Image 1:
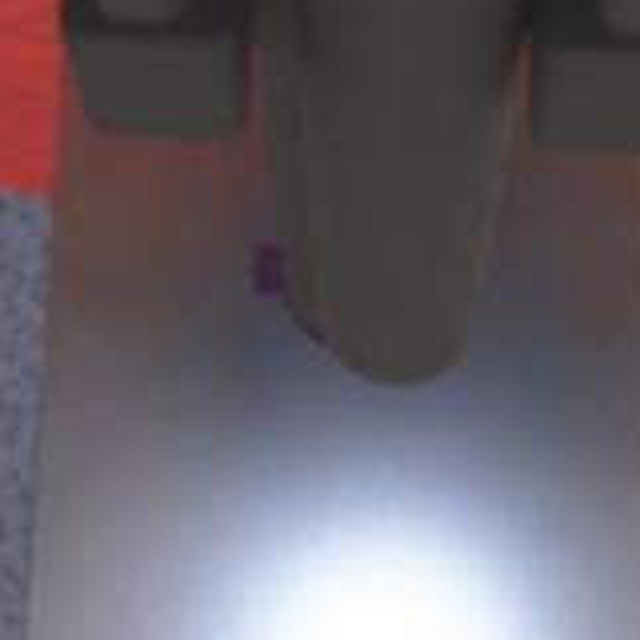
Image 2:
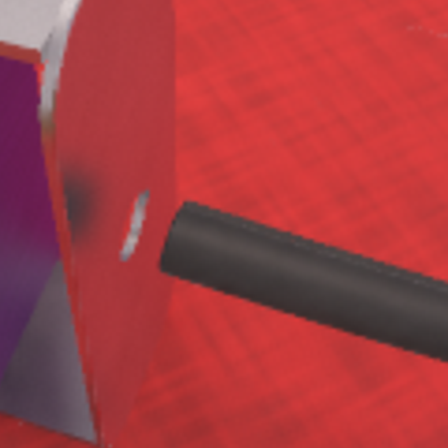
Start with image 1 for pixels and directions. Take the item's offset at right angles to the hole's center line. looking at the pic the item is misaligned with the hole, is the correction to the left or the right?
to the left

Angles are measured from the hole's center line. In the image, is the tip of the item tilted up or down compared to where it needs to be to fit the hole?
down

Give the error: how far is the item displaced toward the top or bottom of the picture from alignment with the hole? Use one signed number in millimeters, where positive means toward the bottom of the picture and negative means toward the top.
+4.7 mm

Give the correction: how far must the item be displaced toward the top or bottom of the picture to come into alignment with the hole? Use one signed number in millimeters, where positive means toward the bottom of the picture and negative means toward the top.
-4.7 mm
